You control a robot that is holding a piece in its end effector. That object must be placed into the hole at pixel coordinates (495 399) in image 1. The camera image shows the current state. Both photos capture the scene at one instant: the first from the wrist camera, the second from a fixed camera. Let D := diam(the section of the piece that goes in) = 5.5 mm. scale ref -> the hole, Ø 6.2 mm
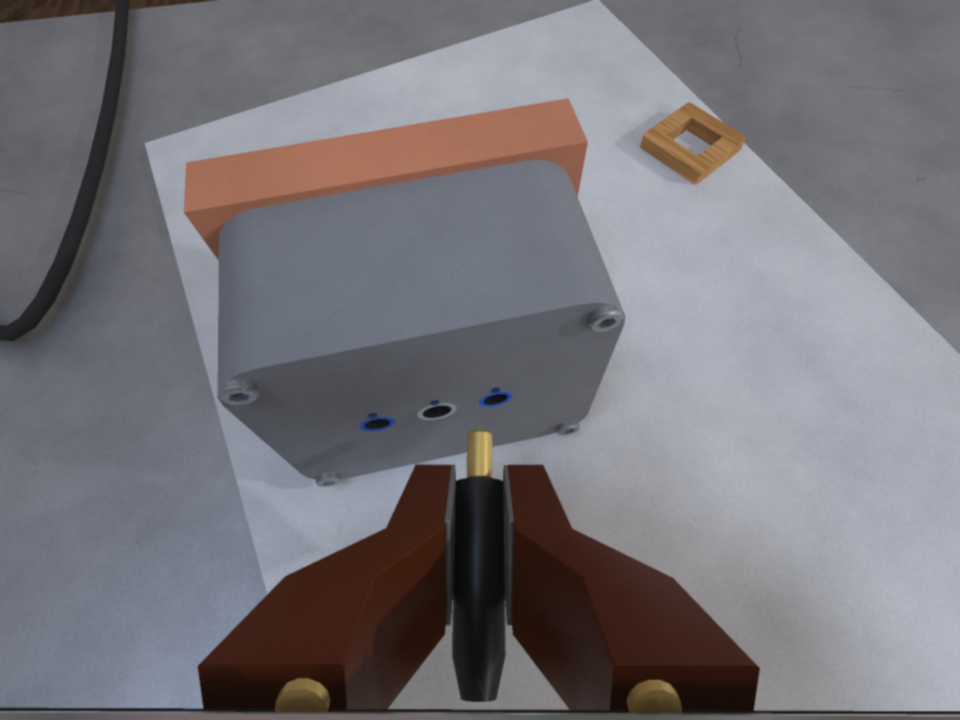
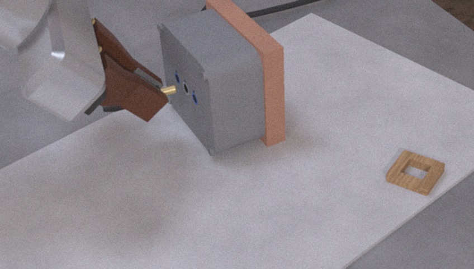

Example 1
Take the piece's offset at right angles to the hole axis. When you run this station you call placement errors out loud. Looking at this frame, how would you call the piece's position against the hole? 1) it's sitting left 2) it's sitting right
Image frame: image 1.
1
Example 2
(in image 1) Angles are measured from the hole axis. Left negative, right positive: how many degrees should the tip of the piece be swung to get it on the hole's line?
-12.7°
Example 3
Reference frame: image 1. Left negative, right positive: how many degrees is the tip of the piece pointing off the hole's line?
12.7°
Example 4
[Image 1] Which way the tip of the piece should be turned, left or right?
It should be turned to the left.
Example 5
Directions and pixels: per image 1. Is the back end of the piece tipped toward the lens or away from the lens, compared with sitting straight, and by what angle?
Away from the lens, 3.0°
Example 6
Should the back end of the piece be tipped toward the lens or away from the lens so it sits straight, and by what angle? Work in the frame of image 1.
Toward the lens, 3.0°
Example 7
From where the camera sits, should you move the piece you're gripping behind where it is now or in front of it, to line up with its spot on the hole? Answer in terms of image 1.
Behind
